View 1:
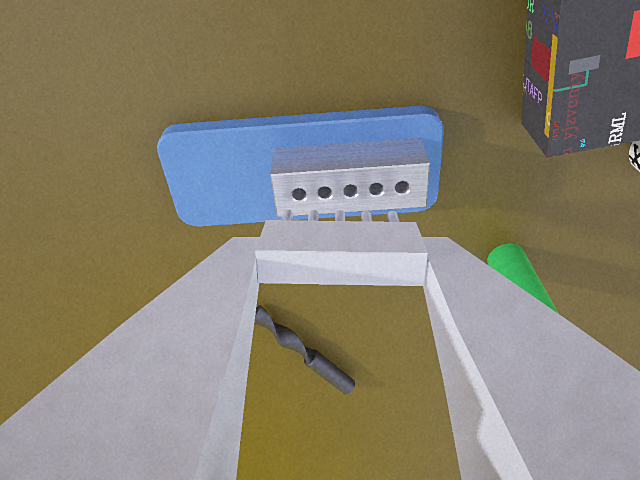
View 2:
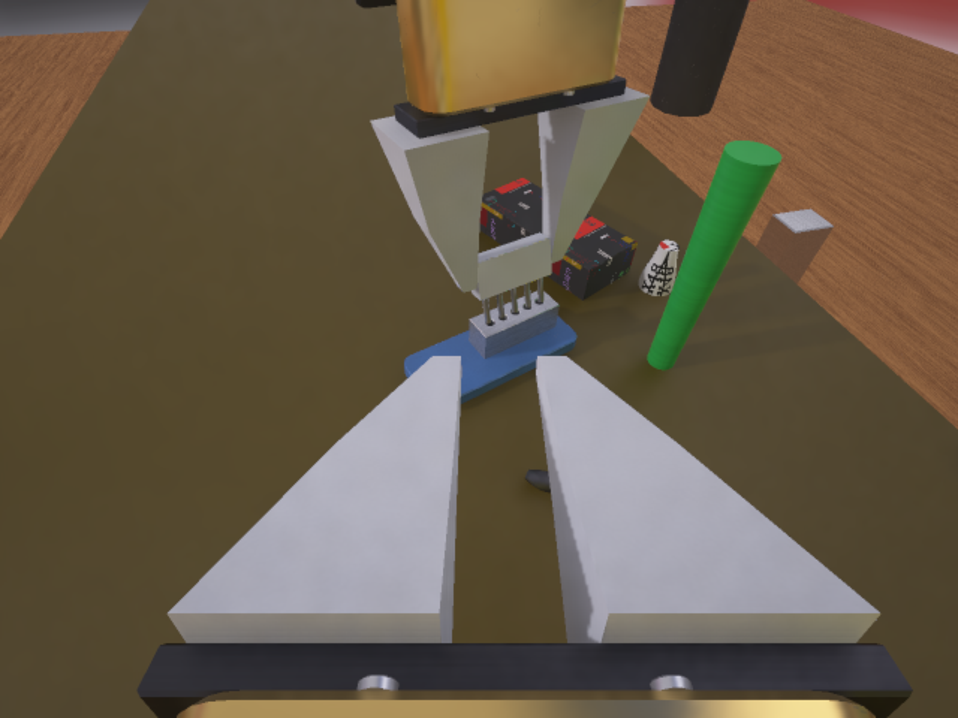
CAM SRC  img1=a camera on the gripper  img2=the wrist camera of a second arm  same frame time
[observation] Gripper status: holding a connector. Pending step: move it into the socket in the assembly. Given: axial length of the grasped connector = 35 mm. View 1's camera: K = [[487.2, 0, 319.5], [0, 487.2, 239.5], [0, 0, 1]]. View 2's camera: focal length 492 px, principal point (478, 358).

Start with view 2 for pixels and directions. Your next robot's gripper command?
Swing the connector's back end 10° to the right and 11° toward the viewer, pivoting on its leading end. Roll it 4° anticlockwise, as seen from its back end. Shift the connector 5.8 mm away from the viewer. Then guide it straight in.
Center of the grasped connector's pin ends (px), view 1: (340, 214)
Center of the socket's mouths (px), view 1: (350, 191)
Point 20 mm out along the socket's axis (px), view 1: (354, 231)
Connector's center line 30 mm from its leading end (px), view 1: (340, 258)
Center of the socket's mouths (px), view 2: (515, 311)
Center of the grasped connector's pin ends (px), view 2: (515, 311)
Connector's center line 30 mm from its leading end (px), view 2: (509, 257)
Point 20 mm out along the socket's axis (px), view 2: (518, 282)
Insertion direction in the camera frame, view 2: [-0.02, 0.67, 0.74]
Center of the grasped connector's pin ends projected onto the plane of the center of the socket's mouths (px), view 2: (514, 319)
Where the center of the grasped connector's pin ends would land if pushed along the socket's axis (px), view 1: (339, 204)
